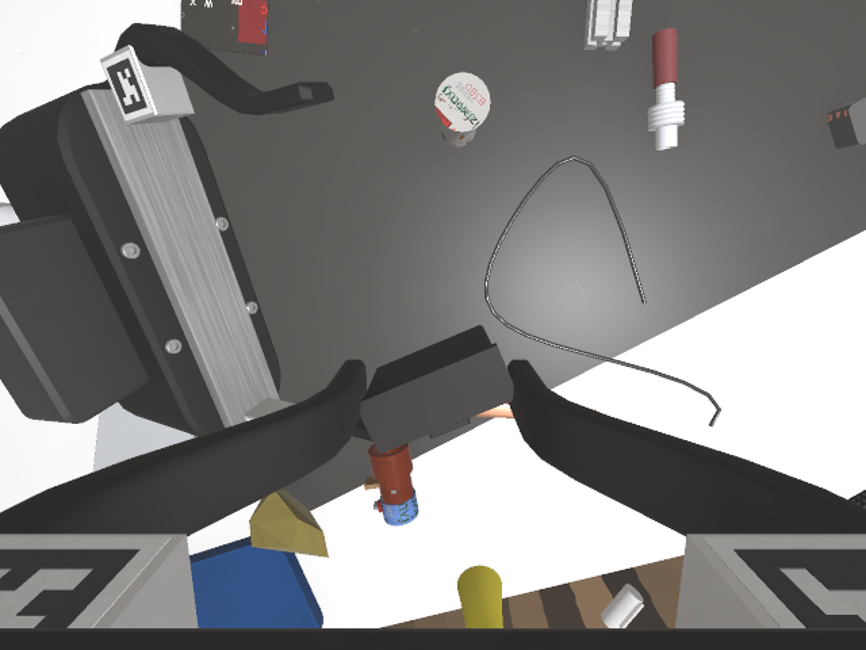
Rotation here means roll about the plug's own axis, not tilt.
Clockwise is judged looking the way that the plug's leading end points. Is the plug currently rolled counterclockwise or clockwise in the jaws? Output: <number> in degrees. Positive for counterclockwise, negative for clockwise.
+23
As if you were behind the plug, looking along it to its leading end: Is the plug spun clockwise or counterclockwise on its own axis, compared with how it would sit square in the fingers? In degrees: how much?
Counterclockwise, 23°
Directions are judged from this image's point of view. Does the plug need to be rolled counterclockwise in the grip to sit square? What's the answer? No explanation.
No
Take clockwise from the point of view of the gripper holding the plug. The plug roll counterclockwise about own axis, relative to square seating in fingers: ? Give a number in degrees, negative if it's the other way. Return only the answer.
+23
